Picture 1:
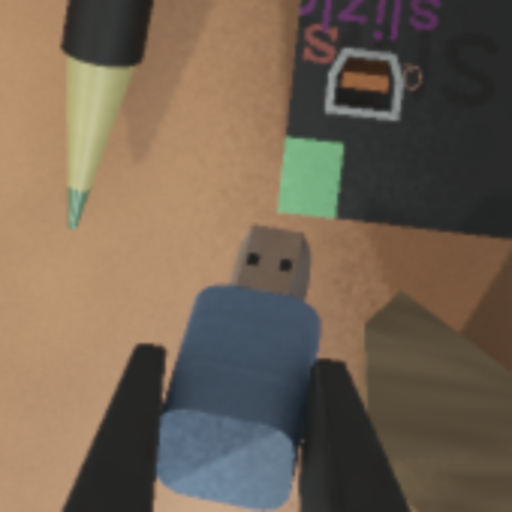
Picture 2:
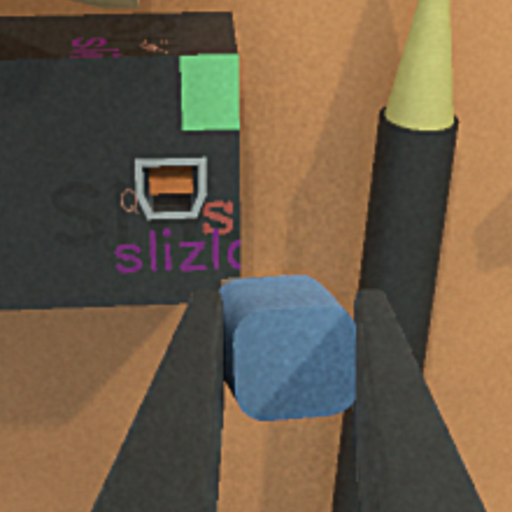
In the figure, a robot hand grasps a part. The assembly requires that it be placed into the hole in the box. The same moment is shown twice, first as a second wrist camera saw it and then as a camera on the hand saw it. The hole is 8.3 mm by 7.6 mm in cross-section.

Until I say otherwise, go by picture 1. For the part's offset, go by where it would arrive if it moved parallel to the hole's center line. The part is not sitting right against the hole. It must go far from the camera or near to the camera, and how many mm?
Near to the camera, by 3.7 mm.
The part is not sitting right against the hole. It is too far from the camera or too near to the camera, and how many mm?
Too far from the camera, by 3.7 mm.
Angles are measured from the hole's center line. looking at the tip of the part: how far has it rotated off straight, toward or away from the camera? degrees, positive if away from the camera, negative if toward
-16°
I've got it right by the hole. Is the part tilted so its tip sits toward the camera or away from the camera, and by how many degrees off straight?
Tip toward the camera, 16°
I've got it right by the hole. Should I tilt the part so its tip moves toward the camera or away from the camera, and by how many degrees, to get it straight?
Tip away from the camera, 16°
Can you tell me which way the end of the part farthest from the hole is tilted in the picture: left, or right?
Left
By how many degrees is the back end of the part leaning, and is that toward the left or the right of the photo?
7°, toward the left.
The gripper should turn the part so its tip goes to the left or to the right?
So the tip goes to the left.
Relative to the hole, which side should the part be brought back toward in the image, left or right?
Right
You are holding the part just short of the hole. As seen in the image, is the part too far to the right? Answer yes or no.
No
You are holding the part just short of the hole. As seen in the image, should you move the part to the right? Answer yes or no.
Yes
